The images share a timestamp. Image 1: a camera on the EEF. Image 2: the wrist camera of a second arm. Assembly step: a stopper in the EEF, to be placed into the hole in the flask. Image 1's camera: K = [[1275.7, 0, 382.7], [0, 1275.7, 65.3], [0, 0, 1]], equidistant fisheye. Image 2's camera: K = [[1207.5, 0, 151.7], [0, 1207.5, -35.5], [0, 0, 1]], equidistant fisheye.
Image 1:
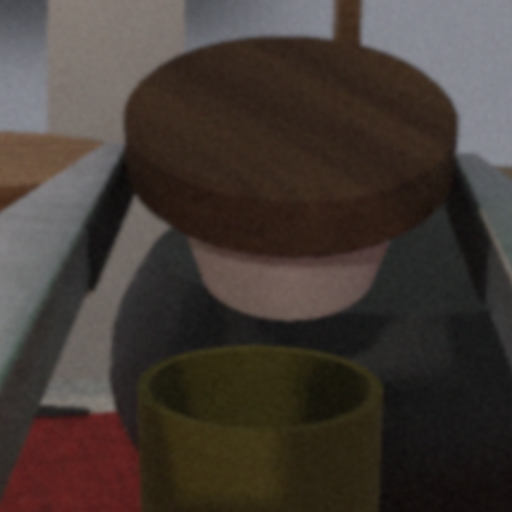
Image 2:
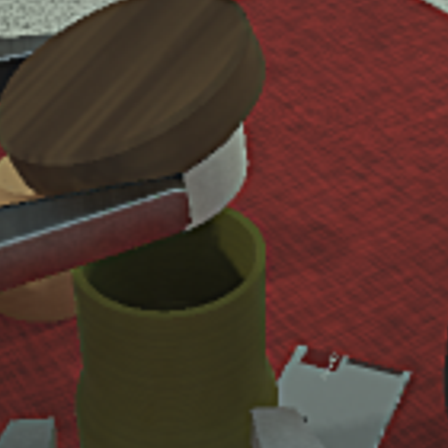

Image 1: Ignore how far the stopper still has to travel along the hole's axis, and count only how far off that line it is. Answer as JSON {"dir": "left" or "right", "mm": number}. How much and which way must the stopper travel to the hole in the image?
{"dir": "left", "mm": 3.5}
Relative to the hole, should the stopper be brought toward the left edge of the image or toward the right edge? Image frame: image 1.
It should be brought toward the left edge.
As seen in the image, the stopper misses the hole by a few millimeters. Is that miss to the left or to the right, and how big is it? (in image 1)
To the right, 3.5 mm
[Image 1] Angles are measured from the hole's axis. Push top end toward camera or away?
away
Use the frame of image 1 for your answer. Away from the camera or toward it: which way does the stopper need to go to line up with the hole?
toward
